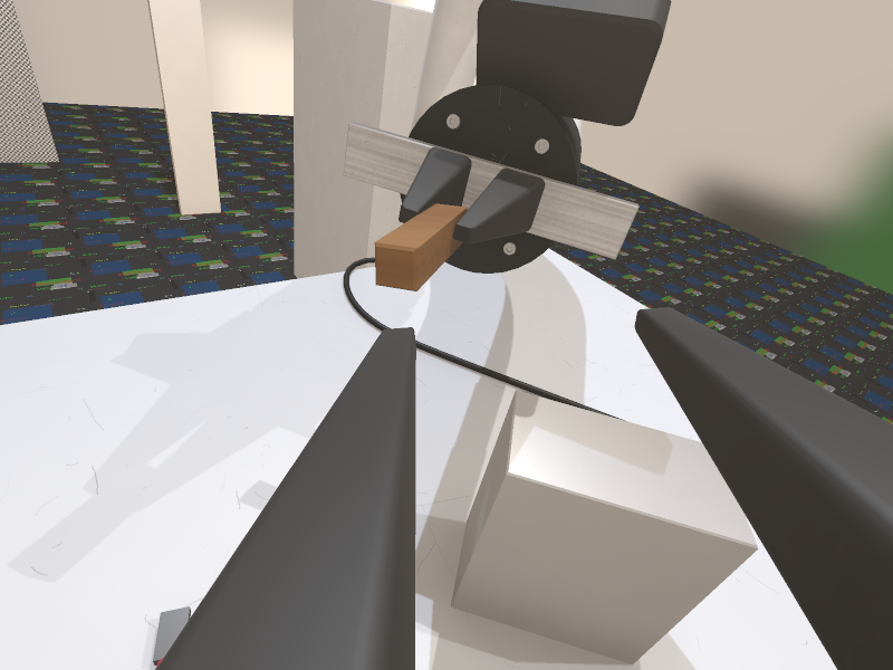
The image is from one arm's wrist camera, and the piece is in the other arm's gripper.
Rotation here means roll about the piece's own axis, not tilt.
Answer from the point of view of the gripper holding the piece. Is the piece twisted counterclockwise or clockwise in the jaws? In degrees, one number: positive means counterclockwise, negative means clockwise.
-10
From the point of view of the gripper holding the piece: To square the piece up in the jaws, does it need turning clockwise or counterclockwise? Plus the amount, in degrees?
counterclockwise, 10 degrees
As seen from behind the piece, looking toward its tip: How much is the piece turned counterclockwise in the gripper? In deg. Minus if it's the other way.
-10
